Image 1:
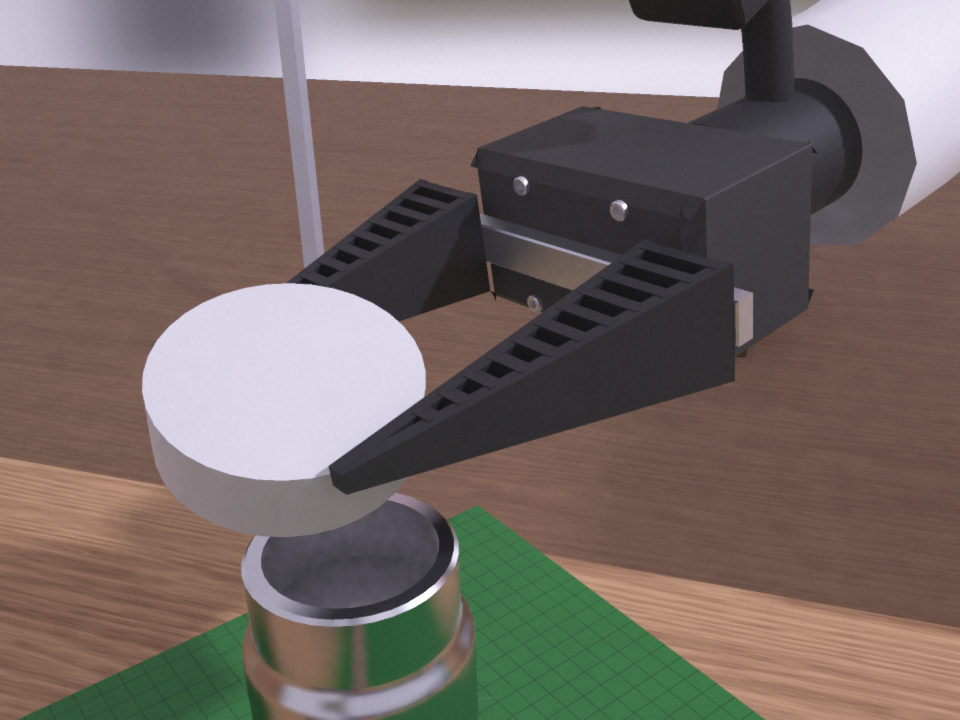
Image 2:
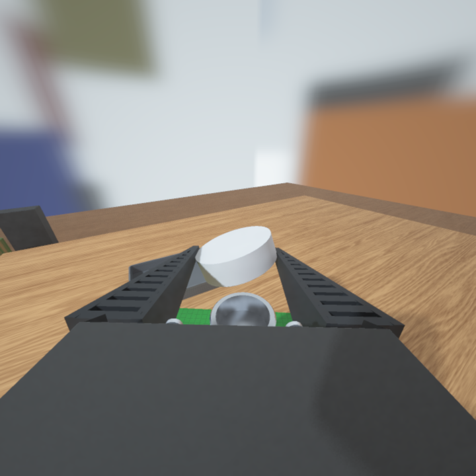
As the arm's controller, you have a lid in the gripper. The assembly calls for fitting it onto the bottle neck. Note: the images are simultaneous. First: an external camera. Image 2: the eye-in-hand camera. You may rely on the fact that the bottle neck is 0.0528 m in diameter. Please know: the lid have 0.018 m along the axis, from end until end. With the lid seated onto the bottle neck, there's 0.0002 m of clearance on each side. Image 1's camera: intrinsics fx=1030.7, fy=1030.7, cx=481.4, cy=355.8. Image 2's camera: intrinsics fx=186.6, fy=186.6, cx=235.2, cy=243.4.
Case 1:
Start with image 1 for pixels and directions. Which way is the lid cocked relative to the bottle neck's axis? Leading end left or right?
left
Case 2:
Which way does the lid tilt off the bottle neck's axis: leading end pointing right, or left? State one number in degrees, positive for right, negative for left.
-4
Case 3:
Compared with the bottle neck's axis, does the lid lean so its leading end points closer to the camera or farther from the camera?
farther
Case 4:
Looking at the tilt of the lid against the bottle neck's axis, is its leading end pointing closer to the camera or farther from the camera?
farther
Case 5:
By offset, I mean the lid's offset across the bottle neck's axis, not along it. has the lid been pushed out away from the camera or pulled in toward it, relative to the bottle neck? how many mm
pulled in toward the camera, 7.9 mm
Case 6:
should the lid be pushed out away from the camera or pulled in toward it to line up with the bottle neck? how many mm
pushed out away from the camera, 7.9 mm
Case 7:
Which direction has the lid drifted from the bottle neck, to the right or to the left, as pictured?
It has drifted to the left.
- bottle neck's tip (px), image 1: (350, 548)
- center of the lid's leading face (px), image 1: (289, 430)
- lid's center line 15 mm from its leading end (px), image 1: (287, 382)
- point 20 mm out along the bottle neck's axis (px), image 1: (343, 480)
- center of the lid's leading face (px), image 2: (239, 263)
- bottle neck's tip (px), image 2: (242, 314)
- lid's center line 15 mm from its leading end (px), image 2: (233, 245)
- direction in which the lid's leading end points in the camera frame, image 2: [0.32, 0.88, 0.35]
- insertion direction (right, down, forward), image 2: [0.02, 0.89, 0.46]
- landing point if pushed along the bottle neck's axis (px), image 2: (240, 302)
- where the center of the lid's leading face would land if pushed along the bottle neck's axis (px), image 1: (308, 575)
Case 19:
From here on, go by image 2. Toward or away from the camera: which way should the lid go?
Toward the camera
